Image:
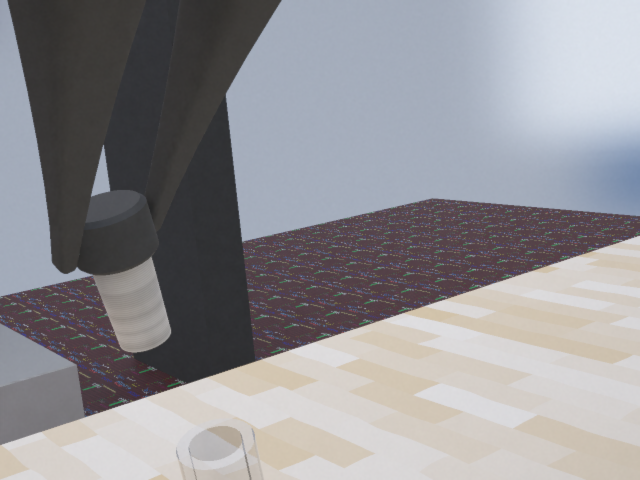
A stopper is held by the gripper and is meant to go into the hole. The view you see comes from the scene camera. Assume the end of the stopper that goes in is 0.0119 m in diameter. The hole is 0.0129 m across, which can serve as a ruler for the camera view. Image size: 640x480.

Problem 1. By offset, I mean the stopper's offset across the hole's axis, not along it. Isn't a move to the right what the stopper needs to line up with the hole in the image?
Yes
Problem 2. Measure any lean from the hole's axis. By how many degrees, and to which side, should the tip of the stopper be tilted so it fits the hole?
3° to the left
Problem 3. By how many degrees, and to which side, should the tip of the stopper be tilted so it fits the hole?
3° to the left
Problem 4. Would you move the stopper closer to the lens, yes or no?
No
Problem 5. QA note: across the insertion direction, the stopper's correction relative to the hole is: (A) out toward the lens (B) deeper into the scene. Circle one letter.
B
